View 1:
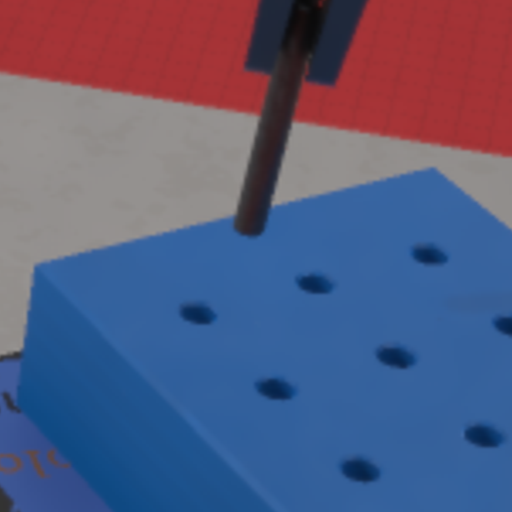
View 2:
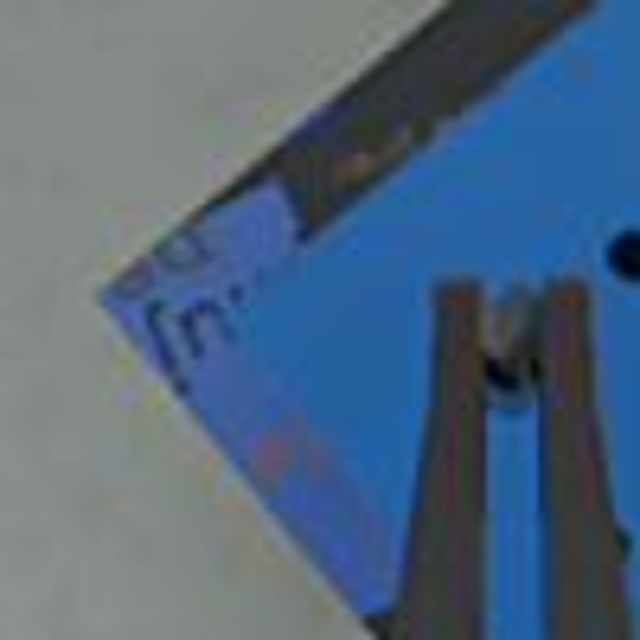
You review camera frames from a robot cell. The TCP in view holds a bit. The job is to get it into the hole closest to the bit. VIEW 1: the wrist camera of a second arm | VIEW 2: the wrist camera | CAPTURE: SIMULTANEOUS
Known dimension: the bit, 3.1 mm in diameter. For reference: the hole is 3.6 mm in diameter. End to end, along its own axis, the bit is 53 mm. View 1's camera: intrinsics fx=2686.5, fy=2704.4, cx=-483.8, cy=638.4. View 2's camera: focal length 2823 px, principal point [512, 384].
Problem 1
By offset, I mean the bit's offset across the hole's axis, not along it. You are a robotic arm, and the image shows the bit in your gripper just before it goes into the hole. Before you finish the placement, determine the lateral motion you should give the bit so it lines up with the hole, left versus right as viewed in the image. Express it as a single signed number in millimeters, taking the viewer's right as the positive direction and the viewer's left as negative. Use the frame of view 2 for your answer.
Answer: -3.2 mm
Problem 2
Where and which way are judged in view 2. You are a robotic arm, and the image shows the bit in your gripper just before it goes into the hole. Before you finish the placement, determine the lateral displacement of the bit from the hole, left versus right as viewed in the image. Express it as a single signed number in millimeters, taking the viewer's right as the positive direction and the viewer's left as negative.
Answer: +3.2 mm
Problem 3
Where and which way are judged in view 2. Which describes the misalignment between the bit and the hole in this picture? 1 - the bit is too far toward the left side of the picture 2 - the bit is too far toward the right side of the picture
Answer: 2
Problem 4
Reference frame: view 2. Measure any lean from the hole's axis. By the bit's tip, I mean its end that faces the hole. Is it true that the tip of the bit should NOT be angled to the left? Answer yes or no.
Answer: yes
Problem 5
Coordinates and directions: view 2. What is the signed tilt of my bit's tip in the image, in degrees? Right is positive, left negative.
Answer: -3°
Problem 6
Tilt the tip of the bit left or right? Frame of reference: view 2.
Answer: Right
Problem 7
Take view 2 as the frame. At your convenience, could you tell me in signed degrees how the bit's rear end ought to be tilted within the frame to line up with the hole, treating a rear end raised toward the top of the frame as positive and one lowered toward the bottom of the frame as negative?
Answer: -7°
